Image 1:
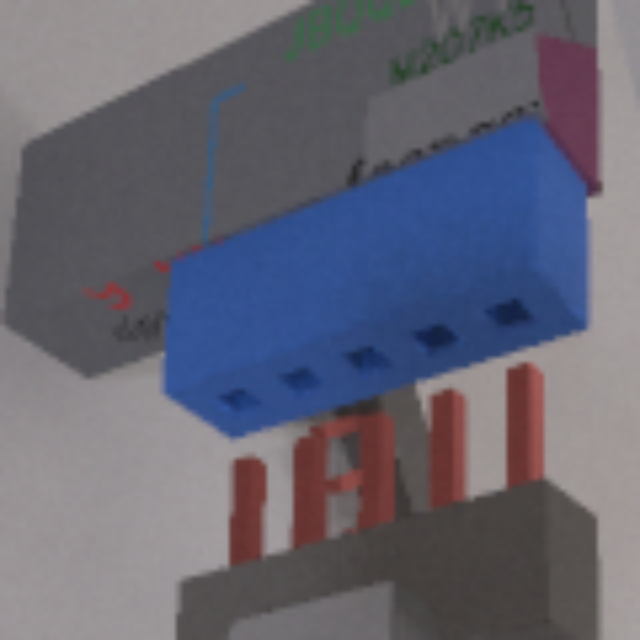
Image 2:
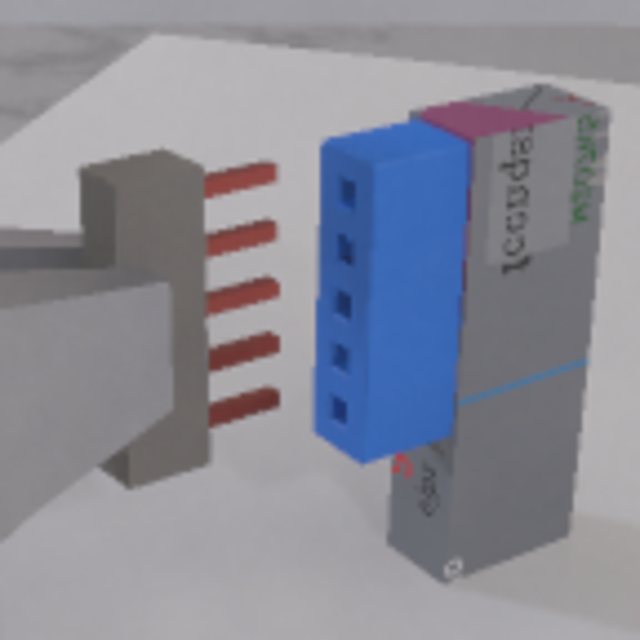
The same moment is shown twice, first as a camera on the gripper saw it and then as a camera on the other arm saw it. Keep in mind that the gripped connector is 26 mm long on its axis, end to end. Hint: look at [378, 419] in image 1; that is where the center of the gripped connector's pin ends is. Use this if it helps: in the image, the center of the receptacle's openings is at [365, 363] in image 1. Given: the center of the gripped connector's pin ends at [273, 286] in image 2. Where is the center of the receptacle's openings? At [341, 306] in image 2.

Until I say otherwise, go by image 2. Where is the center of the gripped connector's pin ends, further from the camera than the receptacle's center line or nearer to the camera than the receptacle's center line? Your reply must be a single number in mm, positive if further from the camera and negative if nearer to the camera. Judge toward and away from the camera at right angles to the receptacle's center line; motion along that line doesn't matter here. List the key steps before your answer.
Image 2: leading end at [273, 286], receptacle at [341, 306]
Image 1: leading end at [378, 419], receptacle at [365, 363]
Let g be the gap along the axis, d the offset away from image 2's camera, and s the offset downward in image 2
s ≈ -4.8 mm
In image 2 it looks 7.9 mm out along the axis: 0.84 g + 0.55 d + 0.01 s = 7.9
In image 1 it looks 1.3 mm across the axis (right is positive): -0.9 d - 0.44 s = 1.3
Solving: g = 8.9 mm, d = 0.9 mm
=> 0.9

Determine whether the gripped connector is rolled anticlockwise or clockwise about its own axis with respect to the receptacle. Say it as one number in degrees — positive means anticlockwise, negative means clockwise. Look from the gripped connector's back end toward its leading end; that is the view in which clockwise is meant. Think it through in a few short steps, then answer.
Across its leading end, its midline runs from [272, 162] to [274, 404]
Matched to the receptacle, that would run from [276, 163] to [271, 402]
So it's rolled about 3° anticlockwise
=> 3

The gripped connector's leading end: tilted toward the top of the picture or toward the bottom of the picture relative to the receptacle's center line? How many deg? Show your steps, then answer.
Leading end at [273, 286]
10 mm back along its center line: [209, 303]
If it were straight, that would be at [209, 302]
The difference has a component of 0.8 px toward the bottom of the picture
At about 7.75 px/mm, that's 0.8 / 7.75 = 0.1 mm
Its back end leans asin(0.1 / 10) = 1° that way, so its leading end points toward the top of the picture
=> Up, 1°
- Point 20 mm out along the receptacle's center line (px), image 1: [360, 547]
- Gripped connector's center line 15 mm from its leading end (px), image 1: [375, 567]
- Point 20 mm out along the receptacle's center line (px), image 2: [214, 340]
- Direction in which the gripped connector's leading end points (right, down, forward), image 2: [0.84, -0.19, 0.50]
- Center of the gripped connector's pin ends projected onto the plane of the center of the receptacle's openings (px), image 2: [328, 272]
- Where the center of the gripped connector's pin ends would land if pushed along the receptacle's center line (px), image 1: [380, 337]
